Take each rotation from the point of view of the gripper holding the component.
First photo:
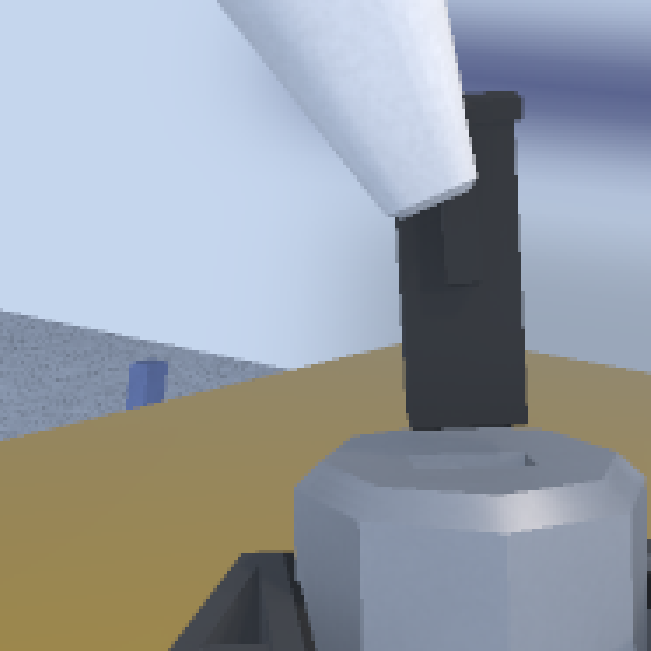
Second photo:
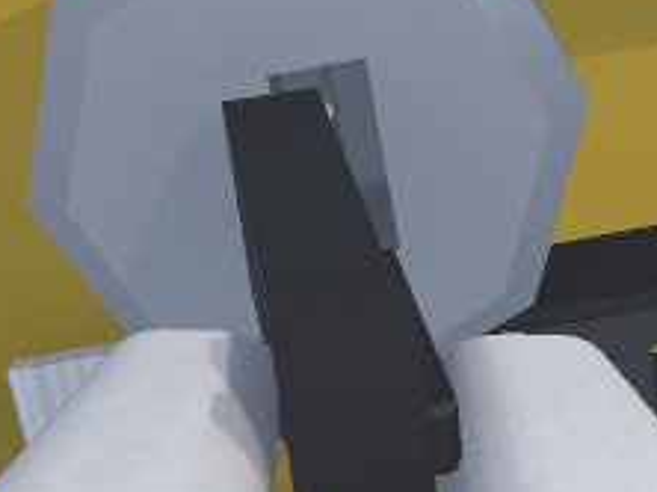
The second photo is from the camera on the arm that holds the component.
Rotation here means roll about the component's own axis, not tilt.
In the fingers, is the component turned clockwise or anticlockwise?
anticlockwise
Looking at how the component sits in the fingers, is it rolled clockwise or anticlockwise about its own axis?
anticlockwise
